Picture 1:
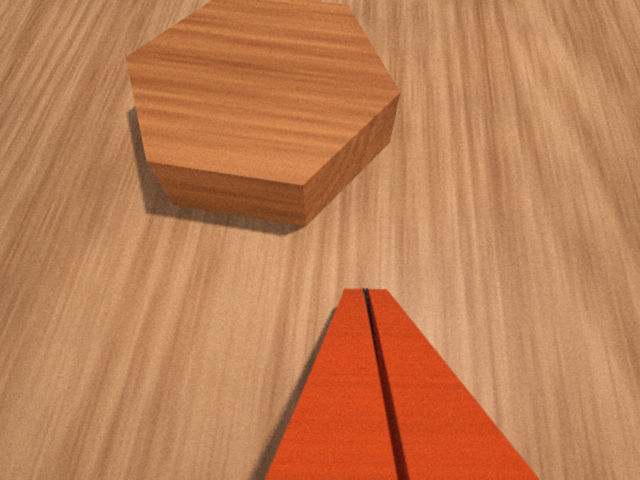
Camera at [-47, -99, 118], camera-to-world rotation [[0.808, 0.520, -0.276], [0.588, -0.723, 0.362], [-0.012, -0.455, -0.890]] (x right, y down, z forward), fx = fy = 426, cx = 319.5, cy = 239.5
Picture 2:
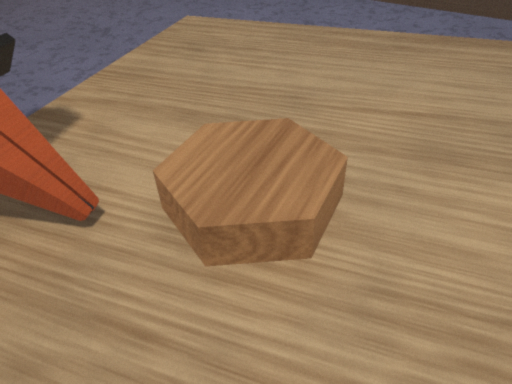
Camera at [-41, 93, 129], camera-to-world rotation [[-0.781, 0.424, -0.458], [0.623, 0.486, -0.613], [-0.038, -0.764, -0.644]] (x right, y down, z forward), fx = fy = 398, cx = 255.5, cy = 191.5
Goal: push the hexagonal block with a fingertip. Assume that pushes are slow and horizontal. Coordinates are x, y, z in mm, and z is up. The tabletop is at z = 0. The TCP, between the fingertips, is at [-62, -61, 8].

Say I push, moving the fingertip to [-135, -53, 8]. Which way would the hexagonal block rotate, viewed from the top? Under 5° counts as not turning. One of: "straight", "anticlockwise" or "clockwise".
clockwise

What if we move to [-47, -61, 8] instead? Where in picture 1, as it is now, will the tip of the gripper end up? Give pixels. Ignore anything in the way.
[410, 326]

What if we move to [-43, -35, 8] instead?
[471, 262]

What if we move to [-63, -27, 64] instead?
[484, 44]
